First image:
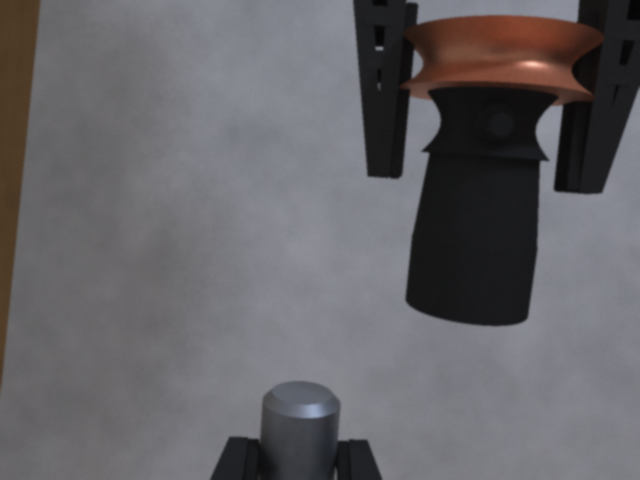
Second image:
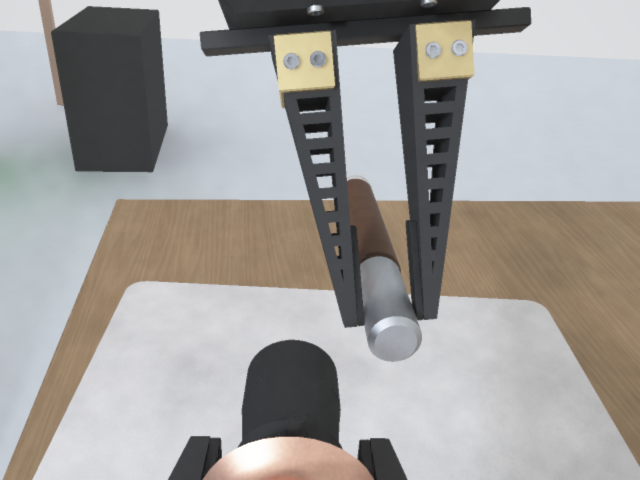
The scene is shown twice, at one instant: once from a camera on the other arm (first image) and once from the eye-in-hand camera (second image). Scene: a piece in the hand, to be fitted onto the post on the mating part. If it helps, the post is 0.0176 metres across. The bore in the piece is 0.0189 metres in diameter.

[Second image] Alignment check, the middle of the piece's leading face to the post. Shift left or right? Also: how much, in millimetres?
31.3 mm right

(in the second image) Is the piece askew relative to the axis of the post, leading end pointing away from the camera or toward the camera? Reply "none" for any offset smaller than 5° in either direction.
none

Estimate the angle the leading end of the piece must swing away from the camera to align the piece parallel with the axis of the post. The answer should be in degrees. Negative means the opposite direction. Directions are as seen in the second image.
-3

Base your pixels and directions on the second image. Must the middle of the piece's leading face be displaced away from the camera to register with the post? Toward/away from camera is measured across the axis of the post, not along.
Yes
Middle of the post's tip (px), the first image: (302, 392)
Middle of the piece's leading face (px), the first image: (464, 307)
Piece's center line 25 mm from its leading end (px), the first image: (479, 186)
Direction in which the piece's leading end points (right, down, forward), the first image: [-0.08, 0.99, 0.15]
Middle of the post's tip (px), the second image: (395, 343)
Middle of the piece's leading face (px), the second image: (292, 377)
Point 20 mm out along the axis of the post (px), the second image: (407, 384)
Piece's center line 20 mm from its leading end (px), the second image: (290, 429)
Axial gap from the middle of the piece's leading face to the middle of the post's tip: 23.5 mm
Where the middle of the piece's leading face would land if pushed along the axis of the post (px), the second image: (293, 328)
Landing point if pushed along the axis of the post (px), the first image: (453, 417)

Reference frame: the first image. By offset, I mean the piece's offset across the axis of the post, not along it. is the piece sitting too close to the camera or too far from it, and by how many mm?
too close to the camera, 3.4 mm

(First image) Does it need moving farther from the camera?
Yes.

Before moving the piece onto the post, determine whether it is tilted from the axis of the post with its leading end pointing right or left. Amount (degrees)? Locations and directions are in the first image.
1° left
